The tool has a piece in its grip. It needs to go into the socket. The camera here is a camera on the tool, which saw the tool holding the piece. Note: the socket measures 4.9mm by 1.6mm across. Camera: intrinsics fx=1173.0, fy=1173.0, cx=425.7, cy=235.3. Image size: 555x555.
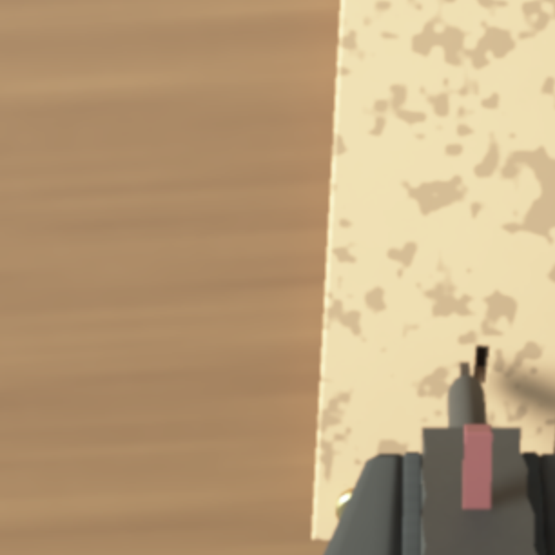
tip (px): [464, 378]
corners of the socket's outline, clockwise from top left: [476, 345], [490, 346], [486, 384], [472, 383]
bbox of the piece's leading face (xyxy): [459, 361, 469, 395]
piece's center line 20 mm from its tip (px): [470, 472]
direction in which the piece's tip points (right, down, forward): [0.00, -0.36, 0.93]
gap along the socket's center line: 3.4 mm
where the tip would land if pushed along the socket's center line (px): [464, 365]
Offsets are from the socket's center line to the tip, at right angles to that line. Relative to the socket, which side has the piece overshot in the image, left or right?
Left
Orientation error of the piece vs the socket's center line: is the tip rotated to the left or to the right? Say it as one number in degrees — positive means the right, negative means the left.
-1
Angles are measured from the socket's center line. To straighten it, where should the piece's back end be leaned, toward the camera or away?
It should be leaned toward the camera.
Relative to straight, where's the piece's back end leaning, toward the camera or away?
It's leaning away from the camera.
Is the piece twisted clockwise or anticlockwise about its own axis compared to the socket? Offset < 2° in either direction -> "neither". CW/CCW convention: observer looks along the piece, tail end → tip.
anticlockwise
